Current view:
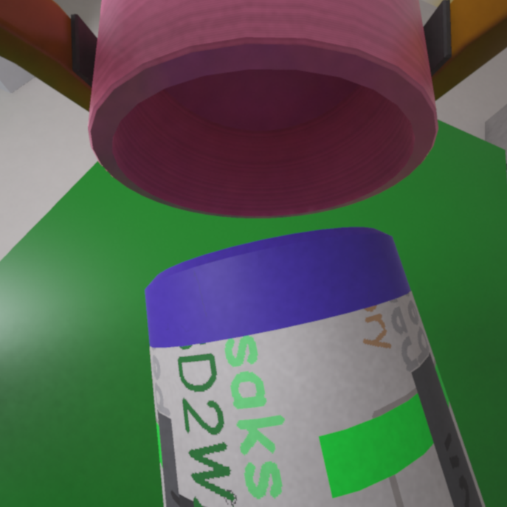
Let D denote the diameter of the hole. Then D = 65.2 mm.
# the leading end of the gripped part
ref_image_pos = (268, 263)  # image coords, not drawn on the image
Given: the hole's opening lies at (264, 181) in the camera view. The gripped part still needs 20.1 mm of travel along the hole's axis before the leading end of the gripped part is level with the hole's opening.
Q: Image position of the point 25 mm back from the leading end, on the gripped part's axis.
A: (289, 360)

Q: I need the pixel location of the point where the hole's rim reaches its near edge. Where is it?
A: (259, 69)

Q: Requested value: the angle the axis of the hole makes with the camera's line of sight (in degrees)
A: 66

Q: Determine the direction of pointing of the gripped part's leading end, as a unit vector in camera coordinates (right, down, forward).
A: [-0.20, -0.95, 0.23]

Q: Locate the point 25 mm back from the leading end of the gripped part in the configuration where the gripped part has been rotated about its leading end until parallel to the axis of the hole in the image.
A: (271, 361)

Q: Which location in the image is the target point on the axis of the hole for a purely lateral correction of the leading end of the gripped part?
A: (266, 260)

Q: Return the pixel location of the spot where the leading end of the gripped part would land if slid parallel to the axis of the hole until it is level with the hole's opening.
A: (267, 193)

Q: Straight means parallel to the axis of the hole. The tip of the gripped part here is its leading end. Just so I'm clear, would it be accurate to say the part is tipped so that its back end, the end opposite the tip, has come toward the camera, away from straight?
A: Yes

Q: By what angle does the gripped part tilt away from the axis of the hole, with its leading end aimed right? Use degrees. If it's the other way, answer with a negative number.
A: -10

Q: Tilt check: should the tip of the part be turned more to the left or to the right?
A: right

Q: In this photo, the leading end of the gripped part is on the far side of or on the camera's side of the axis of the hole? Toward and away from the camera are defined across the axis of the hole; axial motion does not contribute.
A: far side

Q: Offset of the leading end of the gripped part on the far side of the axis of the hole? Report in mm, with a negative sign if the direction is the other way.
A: 8
